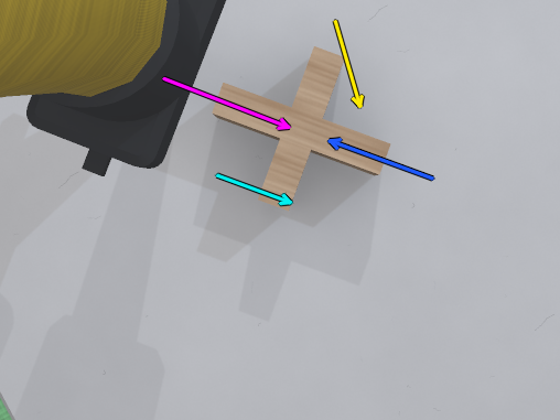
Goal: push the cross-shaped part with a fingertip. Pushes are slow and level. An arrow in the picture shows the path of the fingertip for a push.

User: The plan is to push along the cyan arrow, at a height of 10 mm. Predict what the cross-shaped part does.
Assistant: It slides, and turns counterclockwise by about 30° (seen from above).
